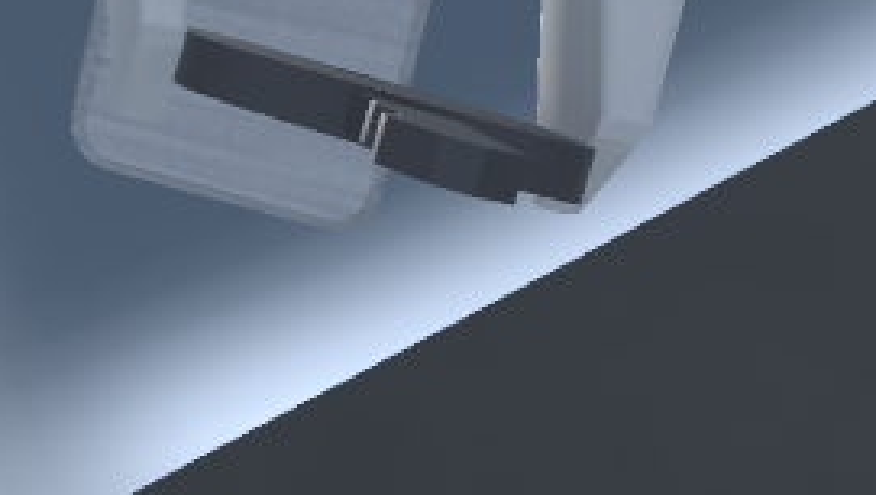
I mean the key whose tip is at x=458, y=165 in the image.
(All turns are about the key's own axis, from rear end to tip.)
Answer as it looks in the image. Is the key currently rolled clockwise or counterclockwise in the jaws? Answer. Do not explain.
clockwise

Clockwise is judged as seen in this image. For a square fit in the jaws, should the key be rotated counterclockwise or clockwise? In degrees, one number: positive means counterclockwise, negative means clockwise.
4

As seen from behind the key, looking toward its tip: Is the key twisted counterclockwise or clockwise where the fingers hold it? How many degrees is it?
counterclockwise, 4 degrees
